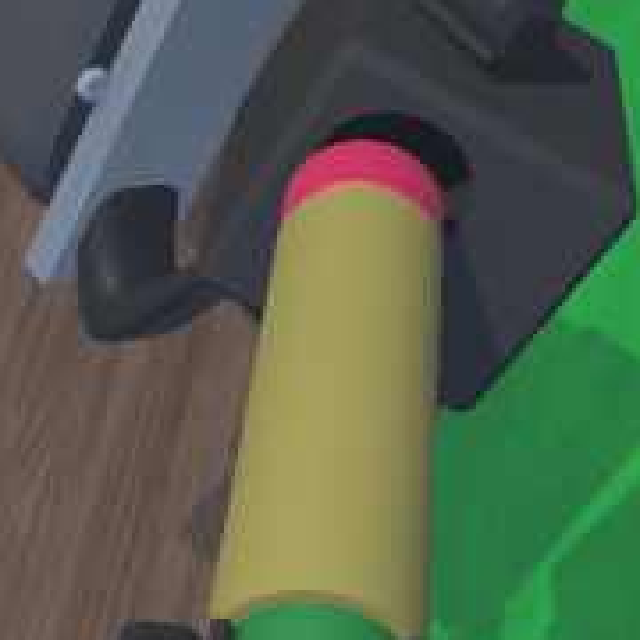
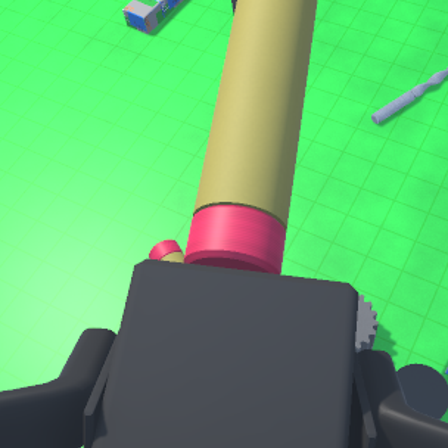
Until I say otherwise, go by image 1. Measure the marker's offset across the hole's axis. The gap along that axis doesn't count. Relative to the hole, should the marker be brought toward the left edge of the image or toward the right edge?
It should be brought toward the right edge.
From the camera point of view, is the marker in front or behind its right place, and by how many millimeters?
Behind, 1.4 mm
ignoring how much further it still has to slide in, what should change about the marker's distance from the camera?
make it closer
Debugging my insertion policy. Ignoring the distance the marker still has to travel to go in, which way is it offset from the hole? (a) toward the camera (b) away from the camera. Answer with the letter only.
b
